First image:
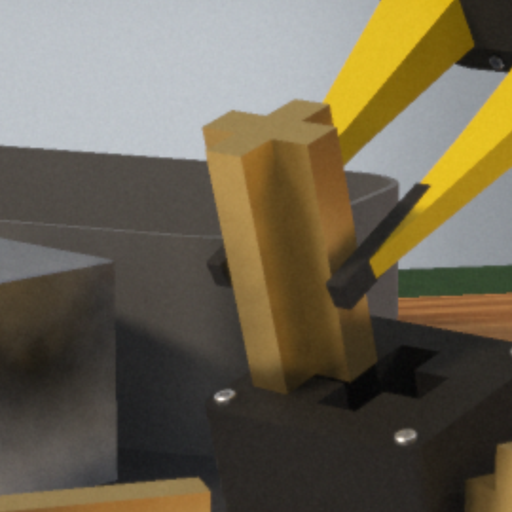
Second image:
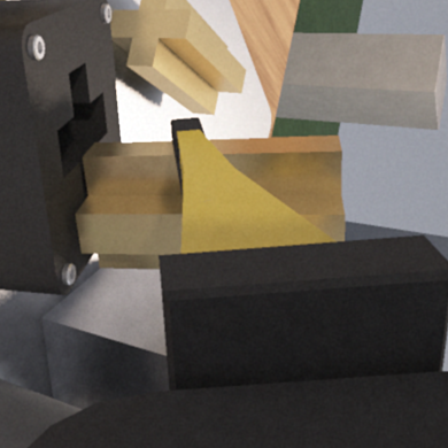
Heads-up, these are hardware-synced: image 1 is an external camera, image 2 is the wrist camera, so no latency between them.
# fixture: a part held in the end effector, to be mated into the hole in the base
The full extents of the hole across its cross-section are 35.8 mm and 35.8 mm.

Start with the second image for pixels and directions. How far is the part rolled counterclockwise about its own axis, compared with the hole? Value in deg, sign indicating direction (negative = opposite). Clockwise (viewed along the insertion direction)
0
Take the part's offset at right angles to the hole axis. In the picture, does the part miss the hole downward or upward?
It misses downward in the picture.
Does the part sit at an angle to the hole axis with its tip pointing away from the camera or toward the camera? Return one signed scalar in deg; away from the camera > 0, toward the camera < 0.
-2
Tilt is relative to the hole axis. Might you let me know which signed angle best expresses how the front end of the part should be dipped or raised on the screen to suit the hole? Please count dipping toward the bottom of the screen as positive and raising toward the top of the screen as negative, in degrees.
-2°
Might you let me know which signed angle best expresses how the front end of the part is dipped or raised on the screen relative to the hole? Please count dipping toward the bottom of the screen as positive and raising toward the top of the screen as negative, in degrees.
+2°
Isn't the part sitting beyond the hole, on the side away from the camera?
Yes
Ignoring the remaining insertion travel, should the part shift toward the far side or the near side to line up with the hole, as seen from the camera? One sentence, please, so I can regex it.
It should shift toward the near side.
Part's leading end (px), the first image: (312, 359)
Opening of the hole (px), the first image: (379, 377)
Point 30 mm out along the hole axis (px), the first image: (362, 270)
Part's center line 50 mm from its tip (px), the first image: (280, 186)
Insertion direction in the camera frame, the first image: [0.10, 0.91, 0.40]
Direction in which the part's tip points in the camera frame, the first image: [0.10, 0.89, 0.44]
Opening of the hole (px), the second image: (85, 131)
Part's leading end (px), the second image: (97, 205)
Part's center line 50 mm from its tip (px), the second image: (275, 205)
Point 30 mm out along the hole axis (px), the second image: (192, 132)
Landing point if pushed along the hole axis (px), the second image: (93, 205)
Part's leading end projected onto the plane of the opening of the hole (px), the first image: (313, 363)
